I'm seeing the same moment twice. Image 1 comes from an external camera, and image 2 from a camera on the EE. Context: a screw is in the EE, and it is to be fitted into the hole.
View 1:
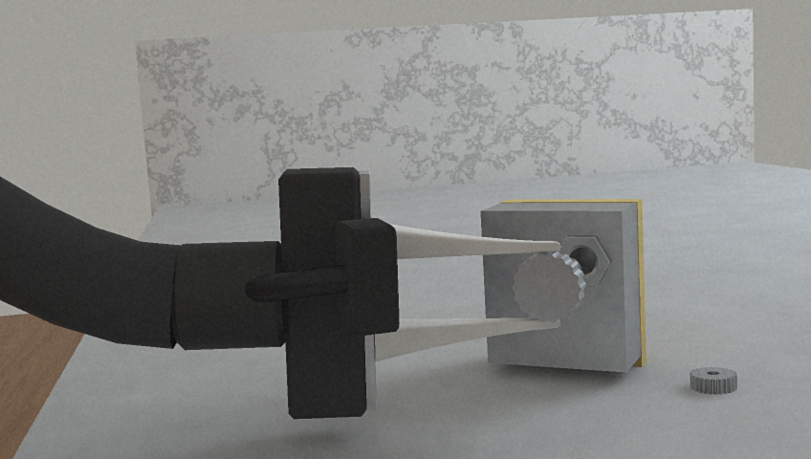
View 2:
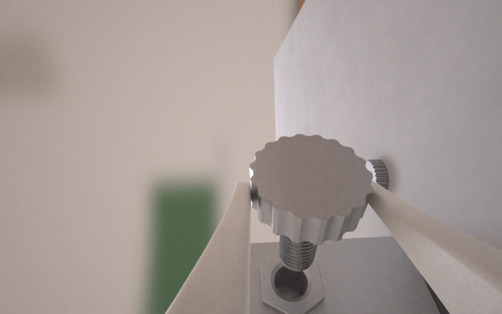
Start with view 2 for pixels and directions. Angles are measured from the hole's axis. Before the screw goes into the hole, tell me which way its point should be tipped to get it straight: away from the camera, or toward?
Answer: Away
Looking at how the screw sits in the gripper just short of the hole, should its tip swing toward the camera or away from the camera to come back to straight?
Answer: Its tip should swing 3° away from the camera.
